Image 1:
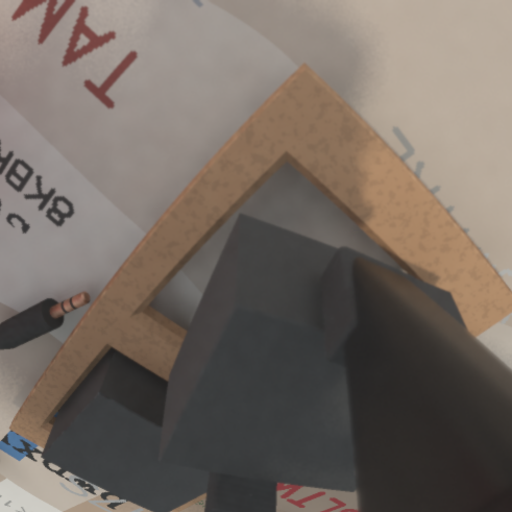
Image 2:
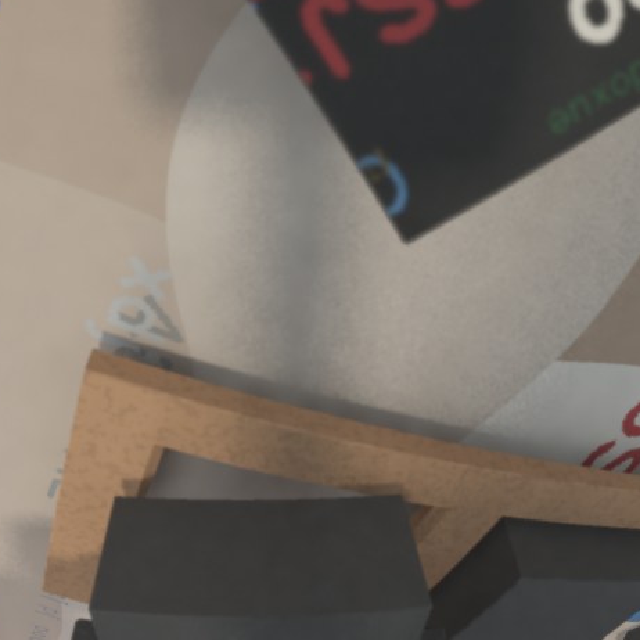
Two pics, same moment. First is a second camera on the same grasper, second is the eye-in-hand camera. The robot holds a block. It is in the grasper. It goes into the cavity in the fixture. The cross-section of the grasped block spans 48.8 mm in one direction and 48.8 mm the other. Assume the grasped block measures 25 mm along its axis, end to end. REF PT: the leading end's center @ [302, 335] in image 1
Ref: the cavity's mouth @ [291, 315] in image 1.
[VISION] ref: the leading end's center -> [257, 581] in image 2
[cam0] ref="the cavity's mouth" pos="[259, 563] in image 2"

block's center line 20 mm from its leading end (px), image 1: [310, 408]
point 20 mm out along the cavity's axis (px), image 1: [290, 378]
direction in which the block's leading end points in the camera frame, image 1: [-0.07, -0.69, 0.72]
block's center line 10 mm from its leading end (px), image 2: [258, 623]
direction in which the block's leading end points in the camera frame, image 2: [0.00, -0.35, 0.94]
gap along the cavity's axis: 6 mm
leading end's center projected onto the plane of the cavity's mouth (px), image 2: [258, 556]
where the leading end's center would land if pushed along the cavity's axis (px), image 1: [301, 318]
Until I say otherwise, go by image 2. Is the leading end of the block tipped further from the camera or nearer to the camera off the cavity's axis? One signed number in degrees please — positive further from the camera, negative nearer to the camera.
5.5
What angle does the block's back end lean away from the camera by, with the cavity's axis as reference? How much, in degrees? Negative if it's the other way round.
-5.5
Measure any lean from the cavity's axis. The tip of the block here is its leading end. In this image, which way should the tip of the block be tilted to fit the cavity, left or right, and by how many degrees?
Right, 2.3 degrees
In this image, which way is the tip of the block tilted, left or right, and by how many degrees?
Left, 2.3 degrees
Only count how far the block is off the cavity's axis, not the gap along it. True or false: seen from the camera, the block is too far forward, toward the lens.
True
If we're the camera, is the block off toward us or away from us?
toward us
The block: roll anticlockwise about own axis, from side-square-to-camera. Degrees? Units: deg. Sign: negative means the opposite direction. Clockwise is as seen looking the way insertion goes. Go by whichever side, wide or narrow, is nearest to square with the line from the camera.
-1.2
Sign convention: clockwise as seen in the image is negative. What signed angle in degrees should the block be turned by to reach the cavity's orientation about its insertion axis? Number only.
-18.6
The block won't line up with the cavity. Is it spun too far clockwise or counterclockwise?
It's spun 18.6° too far counterclockwise.
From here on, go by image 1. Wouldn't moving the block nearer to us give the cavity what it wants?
Yes
